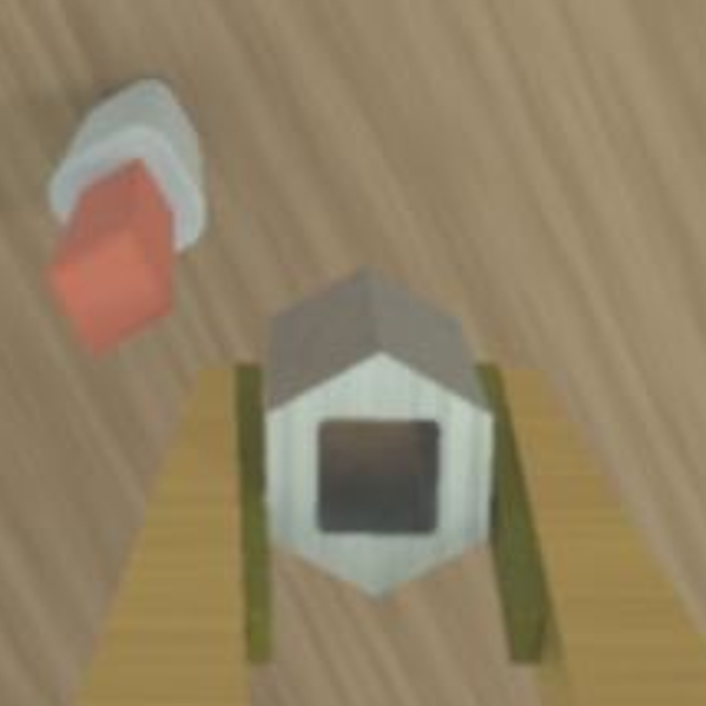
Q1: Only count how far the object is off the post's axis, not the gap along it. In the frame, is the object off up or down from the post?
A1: down
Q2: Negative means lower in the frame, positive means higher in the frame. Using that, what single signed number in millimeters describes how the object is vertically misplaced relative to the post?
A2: -6.7 mm
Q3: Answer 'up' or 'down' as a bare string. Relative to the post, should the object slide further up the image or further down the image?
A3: up
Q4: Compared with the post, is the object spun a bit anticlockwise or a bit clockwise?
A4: clockwise
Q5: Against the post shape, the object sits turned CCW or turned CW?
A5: CW
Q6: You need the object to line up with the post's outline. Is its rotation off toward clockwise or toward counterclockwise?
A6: It's off toward clockwise.
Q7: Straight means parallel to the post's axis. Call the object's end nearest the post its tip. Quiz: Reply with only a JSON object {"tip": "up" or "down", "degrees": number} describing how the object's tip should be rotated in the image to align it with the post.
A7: {"tip": "down", "degrees": 3}
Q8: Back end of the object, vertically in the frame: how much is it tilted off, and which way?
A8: 3°, down
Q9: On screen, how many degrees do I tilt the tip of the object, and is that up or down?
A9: 3°, down
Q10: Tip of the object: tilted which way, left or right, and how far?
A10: 2° to the right
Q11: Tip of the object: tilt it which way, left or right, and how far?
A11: 2° to the left
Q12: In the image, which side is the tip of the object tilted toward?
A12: Right
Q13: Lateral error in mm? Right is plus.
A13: 24.3 mm
